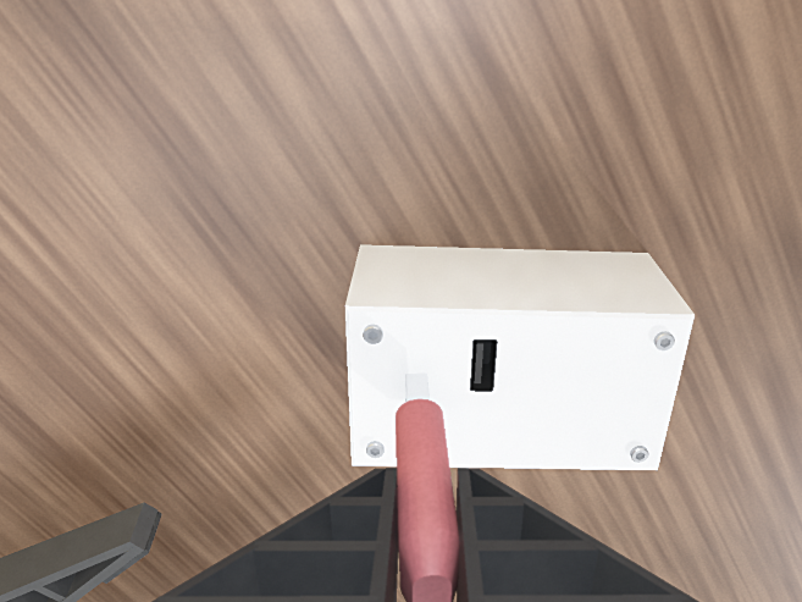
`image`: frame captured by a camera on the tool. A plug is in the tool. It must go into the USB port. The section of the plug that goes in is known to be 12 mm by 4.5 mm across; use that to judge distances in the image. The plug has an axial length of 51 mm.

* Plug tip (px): (416, 396)
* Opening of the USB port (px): (483, 365)
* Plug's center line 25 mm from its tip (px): (422, 479)
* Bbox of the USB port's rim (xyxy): [469, 338, 498, 392]
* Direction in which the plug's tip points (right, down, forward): [-0.08, -0.56, 0.82]
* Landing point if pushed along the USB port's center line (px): (416, 389)
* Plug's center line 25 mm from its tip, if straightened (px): (413, 472)

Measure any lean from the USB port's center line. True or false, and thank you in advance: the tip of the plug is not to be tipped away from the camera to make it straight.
False

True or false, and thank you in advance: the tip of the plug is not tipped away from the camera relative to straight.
True

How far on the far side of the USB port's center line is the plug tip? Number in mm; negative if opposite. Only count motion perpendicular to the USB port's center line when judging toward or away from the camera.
5.0

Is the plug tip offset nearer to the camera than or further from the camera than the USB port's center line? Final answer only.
Further

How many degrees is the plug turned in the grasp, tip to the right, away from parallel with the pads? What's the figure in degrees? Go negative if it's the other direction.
-4

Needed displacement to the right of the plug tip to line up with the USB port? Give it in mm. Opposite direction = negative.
14.2

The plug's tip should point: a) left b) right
b
